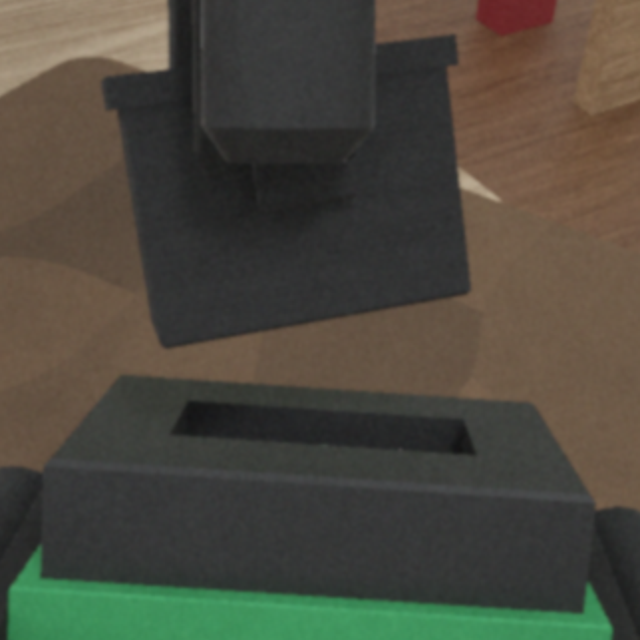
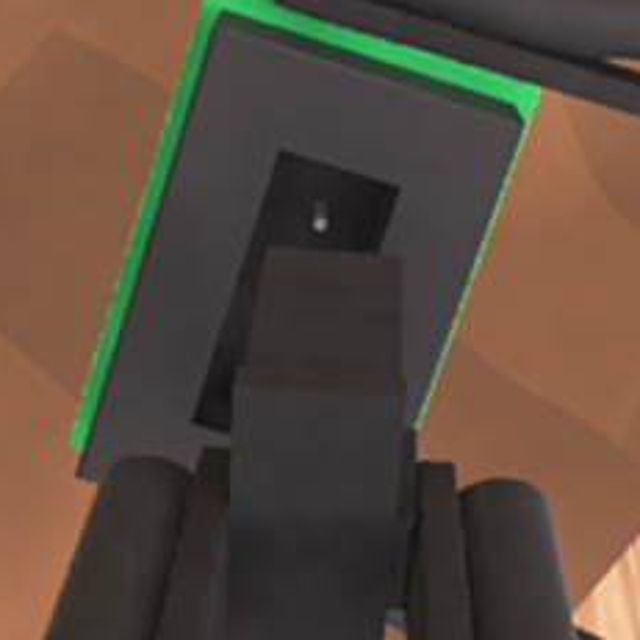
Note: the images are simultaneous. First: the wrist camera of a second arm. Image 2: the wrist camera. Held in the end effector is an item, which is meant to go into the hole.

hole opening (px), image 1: (324, 426)
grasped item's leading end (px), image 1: (308, 310)
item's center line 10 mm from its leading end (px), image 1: (288, 166)
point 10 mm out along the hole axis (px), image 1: (334, 292)
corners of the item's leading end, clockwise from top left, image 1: (151, 326), (431, 277), (472, 294), (161, 350)
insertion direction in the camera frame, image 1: [-0.07, 0.99, 0.15]
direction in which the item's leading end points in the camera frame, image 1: [0.13, 0.98, 0.17]
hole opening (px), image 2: (293, 307)
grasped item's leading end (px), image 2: (326, 390)
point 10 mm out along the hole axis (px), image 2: (288, 358)
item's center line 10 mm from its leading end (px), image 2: (317, 483)
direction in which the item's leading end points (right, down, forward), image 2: [0.02, -0.43, 0.90]
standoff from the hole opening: 9.1 mm
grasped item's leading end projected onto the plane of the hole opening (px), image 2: (328, 342)
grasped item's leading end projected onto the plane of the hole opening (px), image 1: (300, 437)
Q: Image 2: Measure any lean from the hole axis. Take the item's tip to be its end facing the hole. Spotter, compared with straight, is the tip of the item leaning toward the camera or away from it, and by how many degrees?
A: Toward the camera, 11.3°
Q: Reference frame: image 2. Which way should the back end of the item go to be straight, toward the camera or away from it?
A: Toward the camera, by 11.3°.
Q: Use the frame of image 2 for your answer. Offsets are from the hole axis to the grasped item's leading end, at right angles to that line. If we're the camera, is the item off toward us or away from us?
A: away from us
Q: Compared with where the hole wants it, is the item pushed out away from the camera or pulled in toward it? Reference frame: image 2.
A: Pushed out
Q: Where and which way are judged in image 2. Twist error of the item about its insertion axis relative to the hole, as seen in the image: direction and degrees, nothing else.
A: counterclockwise 14.3°
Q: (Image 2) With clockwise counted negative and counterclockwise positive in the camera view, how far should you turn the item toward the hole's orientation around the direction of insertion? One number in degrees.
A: -14.3°
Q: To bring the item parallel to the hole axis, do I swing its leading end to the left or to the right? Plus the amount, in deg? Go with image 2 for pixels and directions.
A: 1.6 degrees left
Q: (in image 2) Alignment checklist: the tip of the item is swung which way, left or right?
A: right
